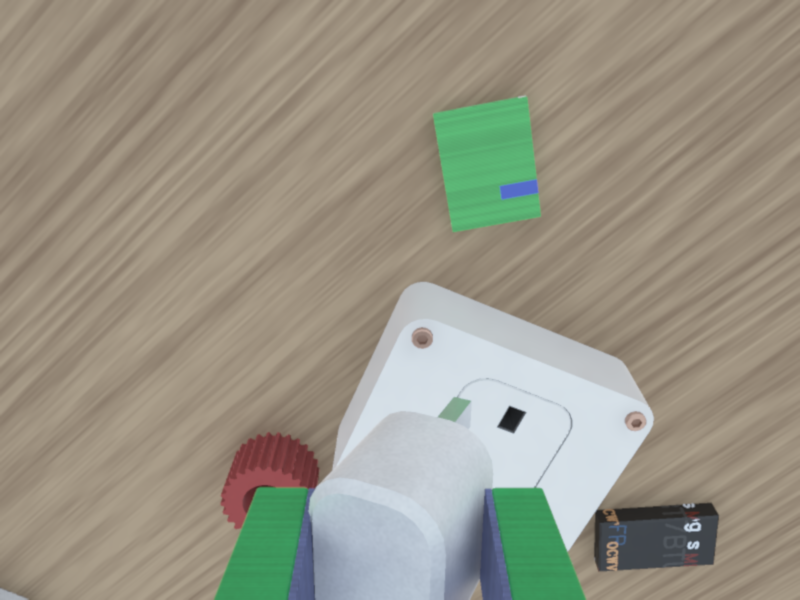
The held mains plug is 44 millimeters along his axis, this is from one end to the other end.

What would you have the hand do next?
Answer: Tilt the held mains plug's rear end 23 deg right and 7 deg away from the camera, pivoting on its tip. Twist it 23 deg clockwise, as seen from its rear end. Shift the held mains plug 7.9 mm right and 24.3 mm away from the camera. Then slide it straight in.

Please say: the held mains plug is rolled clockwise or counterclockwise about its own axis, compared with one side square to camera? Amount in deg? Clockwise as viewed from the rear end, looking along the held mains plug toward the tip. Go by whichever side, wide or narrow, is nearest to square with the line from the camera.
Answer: Counterclockwise, 26 deg

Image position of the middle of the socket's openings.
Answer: [493, 451]

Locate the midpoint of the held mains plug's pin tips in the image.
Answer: [460, 454]

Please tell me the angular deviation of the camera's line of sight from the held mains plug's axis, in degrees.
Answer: 37 deg

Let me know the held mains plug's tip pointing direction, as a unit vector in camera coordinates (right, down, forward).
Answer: [0.42, -0.32, 0.85]

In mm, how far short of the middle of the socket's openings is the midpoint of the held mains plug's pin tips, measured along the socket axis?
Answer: 33.2 mm

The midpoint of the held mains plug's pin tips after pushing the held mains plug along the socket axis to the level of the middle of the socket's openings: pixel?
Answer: [452, 378]

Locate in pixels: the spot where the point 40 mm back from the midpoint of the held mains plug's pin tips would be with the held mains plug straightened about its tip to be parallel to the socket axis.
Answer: [477, 598]
